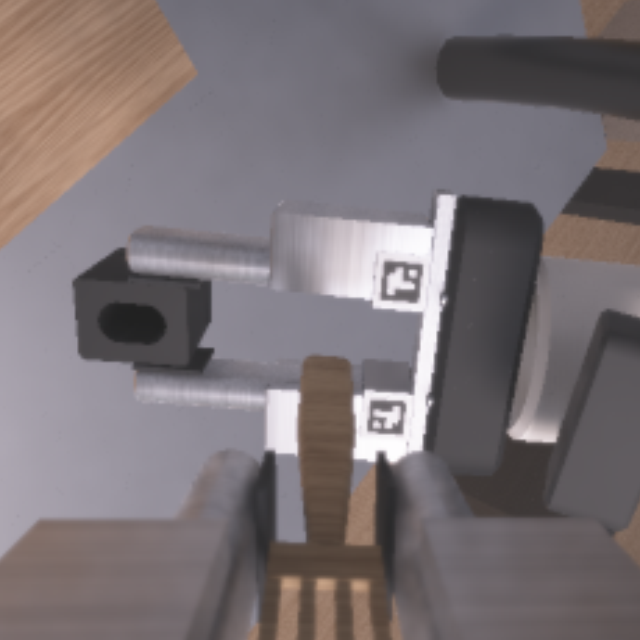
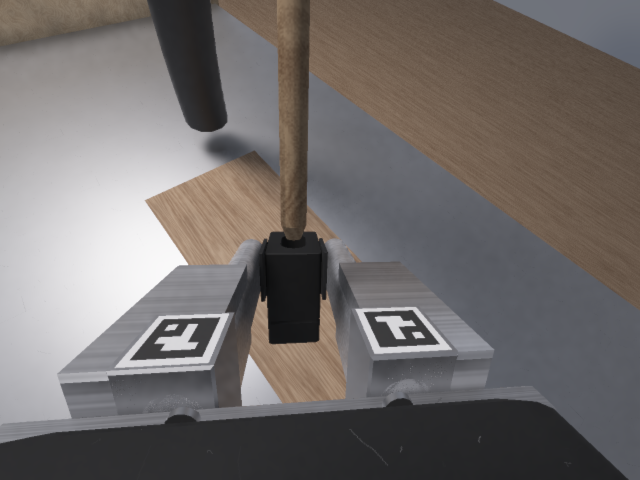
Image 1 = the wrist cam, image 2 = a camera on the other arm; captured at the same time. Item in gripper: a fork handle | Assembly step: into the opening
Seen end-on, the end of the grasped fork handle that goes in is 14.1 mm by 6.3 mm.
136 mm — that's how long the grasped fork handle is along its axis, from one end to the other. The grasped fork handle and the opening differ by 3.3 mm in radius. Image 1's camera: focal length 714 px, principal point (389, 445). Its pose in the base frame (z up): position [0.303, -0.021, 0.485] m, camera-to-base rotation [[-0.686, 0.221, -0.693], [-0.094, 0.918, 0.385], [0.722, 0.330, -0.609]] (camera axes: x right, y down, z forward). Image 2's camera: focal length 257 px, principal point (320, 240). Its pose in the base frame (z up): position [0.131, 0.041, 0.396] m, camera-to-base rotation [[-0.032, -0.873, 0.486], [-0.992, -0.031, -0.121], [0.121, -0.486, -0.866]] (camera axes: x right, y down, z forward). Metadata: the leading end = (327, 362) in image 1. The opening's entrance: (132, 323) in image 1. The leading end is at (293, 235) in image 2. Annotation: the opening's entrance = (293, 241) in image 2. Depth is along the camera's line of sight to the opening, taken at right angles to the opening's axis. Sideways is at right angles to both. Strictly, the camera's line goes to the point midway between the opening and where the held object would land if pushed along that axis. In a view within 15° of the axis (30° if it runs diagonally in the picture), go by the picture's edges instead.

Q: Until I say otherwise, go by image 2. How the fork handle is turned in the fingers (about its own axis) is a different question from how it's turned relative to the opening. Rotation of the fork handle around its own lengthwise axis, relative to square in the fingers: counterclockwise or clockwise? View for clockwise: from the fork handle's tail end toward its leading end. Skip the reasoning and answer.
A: clockwise
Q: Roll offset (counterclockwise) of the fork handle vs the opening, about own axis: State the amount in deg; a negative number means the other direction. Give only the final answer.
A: 0
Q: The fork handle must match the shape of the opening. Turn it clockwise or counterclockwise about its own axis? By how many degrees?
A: 0 deg
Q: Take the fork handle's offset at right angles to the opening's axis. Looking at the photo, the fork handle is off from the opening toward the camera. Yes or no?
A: Yes
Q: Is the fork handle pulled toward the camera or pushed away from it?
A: pulled
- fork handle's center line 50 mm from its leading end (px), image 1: (326, 432)
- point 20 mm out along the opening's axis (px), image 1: (115, 343)
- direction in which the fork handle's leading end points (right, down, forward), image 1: [-0.08, -0.43, 0.90]
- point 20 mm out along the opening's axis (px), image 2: (293, 202)
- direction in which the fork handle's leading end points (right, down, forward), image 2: [-0.03, 0.95, 0.33]
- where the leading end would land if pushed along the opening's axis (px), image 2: (294, 309)
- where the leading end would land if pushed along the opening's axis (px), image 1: (327, 338)
